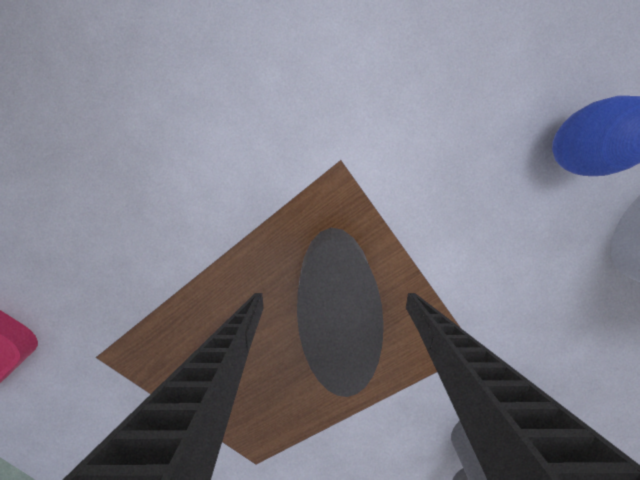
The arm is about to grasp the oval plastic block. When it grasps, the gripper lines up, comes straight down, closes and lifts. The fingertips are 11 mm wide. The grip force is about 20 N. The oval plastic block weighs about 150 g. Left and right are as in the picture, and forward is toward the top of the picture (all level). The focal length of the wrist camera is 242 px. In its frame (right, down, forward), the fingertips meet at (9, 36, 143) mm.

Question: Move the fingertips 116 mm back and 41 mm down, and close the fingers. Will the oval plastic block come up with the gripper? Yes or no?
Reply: No
